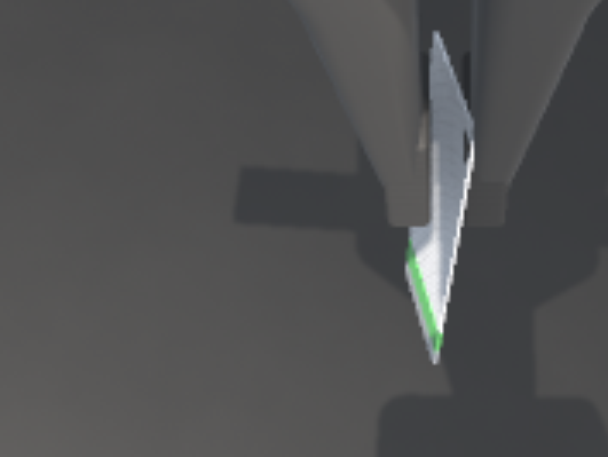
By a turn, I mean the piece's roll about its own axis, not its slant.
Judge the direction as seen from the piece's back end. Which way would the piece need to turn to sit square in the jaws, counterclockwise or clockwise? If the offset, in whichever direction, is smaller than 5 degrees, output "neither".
clockwise
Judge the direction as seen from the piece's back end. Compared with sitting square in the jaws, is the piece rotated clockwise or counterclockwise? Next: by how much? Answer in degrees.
counterclockwise, 15 degrees
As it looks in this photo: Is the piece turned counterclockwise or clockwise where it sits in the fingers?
counterclockwise
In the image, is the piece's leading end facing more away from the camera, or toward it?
away
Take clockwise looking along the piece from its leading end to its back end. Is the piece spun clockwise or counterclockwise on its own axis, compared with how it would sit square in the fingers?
clockwise
